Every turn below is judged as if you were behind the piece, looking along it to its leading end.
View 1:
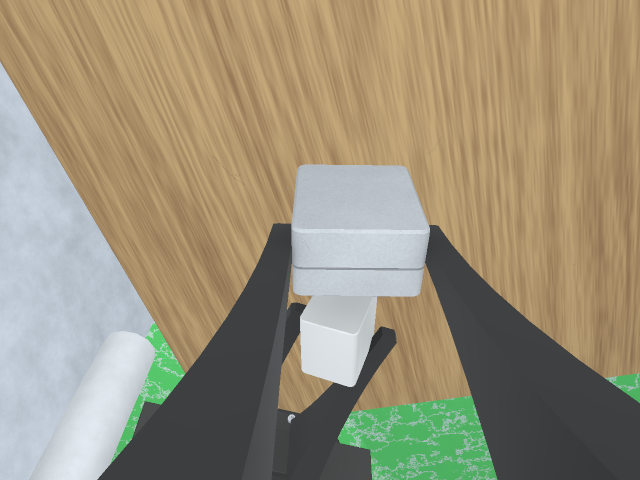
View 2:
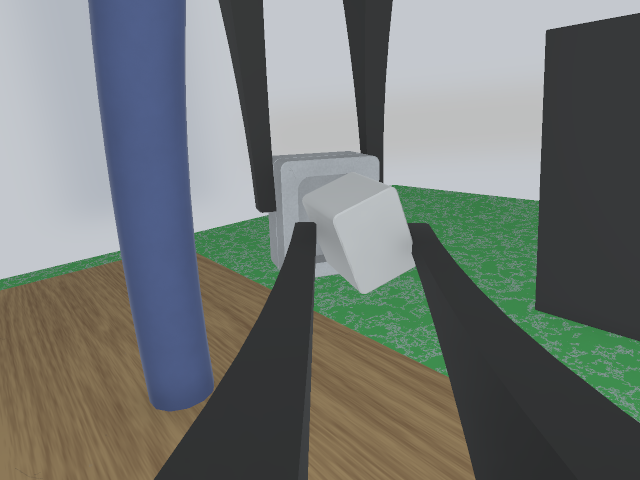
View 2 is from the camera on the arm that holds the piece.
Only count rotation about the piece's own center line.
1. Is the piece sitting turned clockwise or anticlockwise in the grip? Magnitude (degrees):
Anticlockwise, 22°
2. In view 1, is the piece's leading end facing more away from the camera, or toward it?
Toward
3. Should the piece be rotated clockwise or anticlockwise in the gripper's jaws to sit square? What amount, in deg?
Clockwise, 22°
